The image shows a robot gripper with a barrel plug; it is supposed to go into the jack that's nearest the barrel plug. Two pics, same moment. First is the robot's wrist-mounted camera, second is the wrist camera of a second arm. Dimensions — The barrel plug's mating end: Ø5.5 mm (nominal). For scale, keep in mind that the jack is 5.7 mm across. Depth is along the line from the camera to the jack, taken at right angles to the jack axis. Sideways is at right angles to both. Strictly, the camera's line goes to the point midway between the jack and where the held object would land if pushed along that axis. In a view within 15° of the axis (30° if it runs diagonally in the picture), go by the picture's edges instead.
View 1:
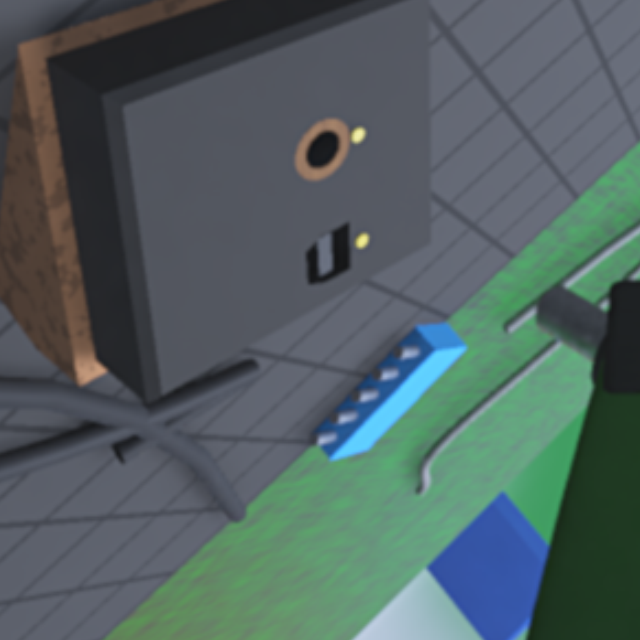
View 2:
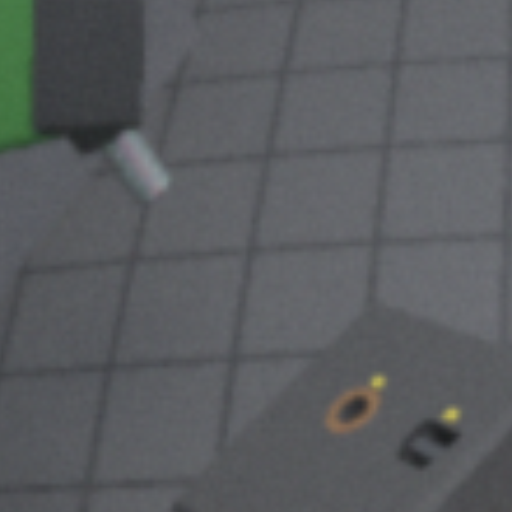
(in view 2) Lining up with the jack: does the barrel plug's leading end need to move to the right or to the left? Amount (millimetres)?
5 mm right
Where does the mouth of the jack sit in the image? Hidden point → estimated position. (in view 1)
(322, 149)
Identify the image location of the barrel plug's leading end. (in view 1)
(547, 304)
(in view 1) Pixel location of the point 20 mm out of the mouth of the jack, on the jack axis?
(423, 209)
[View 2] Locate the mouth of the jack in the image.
(352, 409)
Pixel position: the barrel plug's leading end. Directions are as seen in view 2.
(155, 194)
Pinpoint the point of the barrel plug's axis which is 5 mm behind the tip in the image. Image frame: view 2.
(134, 165)
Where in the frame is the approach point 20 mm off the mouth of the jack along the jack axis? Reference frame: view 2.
(287, 314)
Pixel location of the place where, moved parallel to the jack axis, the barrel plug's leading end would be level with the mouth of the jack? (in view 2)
(321, 429)
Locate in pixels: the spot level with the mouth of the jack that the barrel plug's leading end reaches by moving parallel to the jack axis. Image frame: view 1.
(290, 149)
